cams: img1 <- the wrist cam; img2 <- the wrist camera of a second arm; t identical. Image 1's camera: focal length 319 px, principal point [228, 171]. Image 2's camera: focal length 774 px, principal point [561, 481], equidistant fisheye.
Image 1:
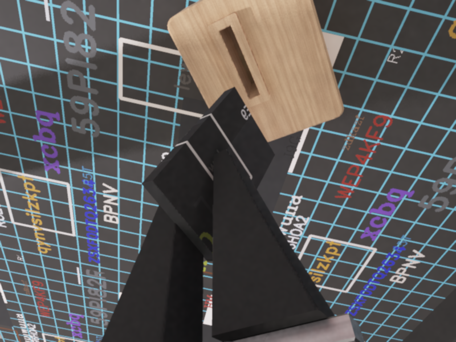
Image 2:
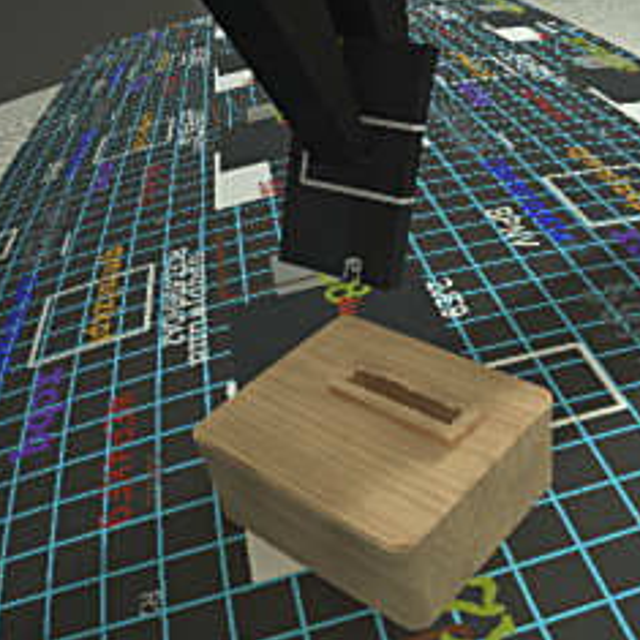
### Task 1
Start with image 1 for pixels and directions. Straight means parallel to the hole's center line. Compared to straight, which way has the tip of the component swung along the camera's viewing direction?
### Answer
Toward the camera
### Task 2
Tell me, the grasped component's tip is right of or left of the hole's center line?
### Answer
Right
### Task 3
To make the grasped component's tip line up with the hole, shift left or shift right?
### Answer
Left
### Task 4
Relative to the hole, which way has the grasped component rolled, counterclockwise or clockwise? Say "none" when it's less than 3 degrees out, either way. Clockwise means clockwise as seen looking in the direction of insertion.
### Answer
Counterclockwise
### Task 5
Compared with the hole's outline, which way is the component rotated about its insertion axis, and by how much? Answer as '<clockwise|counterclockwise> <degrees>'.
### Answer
counterclockwise 7
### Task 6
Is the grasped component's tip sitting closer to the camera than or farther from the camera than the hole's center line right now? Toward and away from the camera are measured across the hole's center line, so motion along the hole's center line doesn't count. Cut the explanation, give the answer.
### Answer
Farther
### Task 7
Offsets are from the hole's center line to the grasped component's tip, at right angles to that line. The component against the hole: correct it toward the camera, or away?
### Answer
toward the camera
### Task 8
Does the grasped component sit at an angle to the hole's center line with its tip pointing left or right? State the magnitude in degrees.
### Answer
Right, 18 degrees
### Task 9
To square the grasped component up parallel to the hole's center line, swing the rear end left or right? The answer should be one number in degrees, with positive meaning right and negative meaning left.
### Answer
18
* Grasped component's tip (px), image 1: [250, 123]
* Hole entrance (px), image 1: [240, 64]
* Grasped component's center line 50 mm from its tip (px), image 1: [207, 186]
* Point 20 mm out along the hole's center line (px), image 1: [238, 75]
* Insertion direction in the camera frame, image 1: [0.09, -0.56, 0.82]
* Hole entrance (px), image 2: [402, 394]
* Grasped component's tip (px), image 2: [337, 274]
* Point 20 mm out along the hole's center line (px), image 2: [394, 343]
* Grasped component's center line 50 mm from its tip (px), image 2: [358, 111]
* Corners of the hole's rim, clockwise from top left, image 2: [345, 379], [360, 368], [463, 411], [449, 424]
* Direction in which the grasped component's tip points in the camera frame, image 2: [-0.20, 0.87, 0.46]
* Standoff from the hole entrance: 38.2 mm
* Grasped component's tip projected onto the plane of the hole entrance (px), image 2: [355, 372]
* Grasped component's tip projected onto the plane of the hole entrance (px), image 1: [253, 97]
